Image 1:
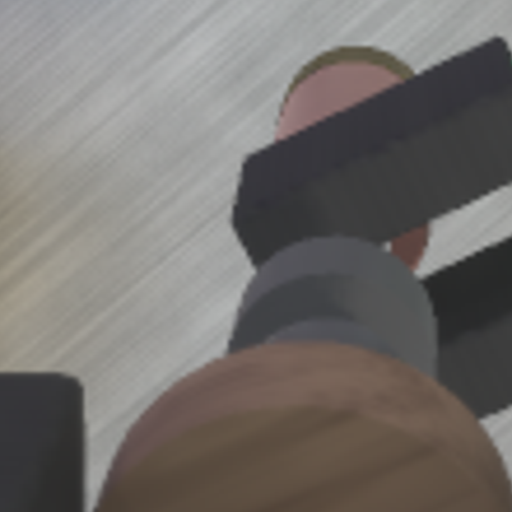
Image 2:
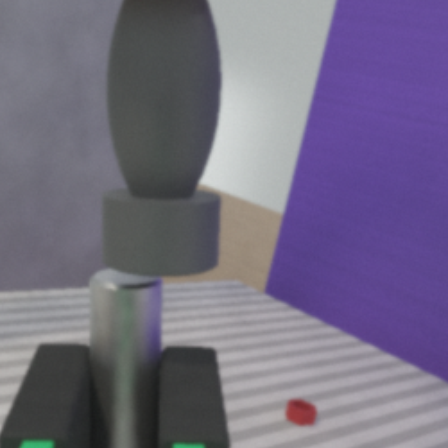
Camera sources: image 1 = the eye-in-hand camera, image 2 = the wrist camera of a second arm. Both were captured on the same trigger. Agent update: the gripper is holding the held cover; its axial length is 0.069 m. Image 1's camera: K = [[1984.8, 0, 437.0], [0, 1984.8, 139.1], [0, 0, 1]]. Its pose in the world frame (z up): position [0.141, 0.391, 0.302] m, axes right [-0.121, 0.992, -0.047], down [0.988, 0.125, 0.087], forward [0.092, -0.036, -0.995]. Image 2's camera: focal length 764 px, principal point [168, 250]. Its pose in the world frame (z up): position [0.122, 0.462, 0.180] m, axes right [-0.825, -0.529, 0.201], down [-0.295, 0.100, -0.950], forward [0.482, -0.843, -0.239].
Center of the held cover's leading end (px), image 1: [335, 329]
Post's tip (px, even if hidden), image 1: [320, 386]
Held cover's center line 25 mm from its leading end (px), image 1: [318, 469]
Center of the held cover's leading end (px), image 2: [160, 262]
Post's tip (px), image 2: [126, 275]
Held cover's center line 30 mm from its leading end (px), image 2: [165, 19]
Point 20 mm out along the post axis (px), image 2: [128, 124]
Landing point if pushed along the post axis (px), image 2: [159, 283]
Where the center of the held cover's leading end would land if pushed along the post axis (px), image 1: [337, 317]
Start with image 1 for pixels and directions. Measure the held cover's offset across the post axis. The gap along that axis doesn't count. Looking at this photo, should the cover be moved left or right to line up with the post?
It should be moved left.
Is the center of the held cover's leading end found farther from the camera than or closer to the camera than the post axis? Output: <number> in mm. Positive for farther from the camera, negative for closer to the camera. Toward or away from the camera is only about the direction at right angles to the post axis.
-5.8
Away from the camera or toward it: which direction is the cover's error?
Toward the camera.
